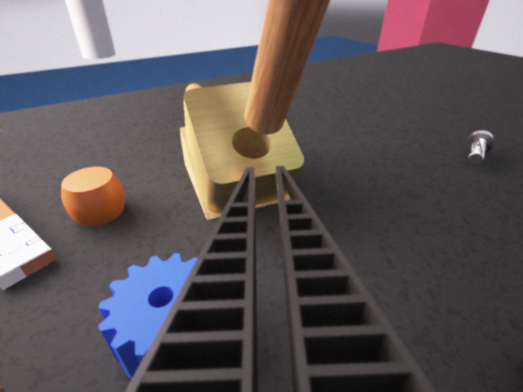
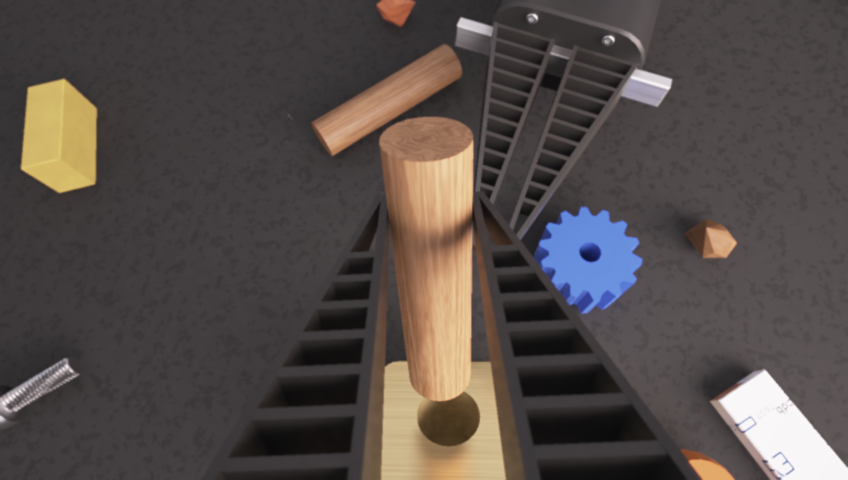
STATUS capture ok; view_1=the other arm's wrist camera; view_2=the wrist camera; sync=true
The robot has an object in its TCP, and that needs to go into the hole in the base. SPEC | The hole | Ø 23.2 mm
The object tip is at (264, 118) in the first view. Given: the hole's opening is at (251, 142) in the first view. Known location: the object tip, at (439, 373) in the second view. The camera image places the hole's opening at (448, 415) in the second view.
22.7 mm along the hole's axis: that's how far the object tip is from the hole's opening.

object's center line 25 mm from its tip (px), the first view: (275, 81)
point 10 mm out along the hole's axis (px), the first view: (254, 131)
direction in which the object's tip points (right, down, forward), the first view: [-0.19, 0.46, 0.87]
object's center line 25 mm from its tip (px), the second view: (436, 325)
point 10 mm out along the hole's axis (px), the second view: (448, 400)
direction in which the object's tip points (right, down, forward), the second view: [0.05, 0.77, 0.64]
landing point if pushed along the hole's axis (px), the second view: (441, 408)
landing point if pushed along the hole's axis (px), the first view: (257, 145)
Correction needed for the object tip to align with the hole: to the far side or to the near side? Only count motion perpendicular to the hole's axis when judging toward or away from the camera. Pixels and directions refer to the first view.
far side
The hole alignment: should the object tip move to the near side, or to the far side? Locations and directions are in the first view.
far side
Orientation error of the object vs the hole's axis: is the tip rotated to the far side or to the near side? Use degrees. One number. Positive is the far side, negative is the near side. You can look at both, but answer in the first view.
1
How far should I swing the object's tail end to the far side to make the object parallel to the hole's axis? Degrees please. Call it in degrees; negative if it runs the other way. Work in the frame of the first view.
1
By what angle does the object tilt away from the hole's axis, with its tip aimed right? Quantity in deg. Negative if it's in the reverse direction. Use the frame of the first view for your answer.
-1
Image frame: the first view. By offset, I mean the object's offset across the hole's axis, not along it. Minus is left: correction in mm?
-3.7 mm
